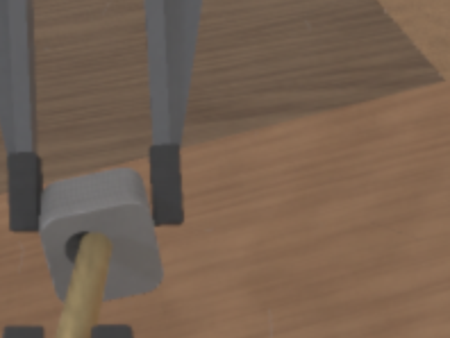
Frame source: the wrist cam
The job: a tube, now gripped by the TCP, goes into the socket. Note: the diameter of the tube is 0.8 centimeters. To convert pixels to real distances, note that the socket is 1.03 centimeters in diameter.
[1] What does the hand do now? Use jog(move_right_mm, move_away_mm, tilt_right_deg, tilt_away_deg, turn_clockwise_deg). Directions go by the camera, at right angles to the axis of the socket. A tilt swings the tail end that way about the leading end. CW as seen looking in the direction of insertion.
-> jog(-3.0, 3.2, 10, 3, 0)
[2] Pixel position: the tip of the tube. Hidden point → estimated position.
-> [96, 246]
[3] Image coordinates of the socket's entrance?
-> [84, 249]
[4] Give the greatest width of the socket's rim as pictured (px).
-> 40 px
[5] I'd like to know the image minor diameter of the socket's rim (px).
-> 34 px
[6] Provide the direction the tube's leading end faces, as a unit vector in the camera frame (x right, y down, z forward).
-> [0.13, -0.39, 0.91]
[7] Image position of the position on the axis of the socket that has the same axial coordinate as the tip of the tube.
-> [85, 258]
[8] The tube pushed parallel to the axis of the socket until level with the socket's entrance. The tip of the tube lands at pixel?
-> [95, 237]
